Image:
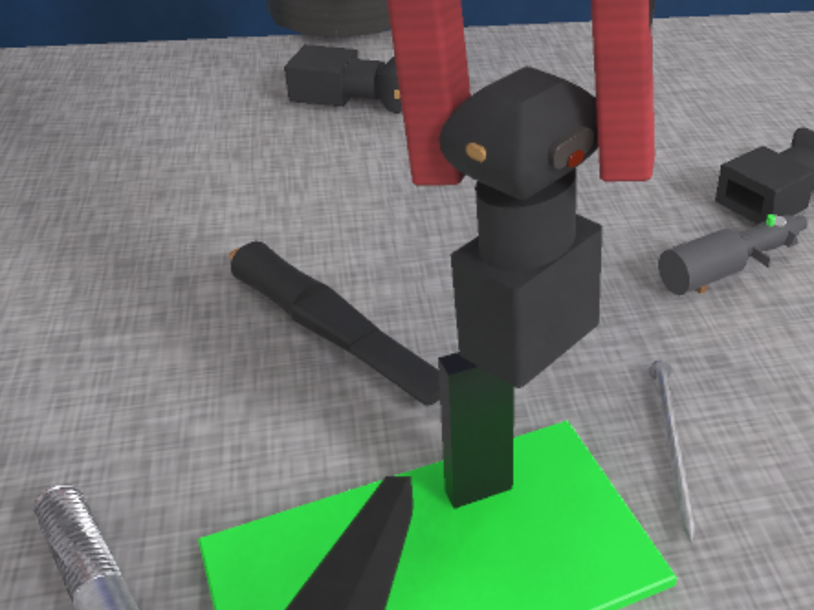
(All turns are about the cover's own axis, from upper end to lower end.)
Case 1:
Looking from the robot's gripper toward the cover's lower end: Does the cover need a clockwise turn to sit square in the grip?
No
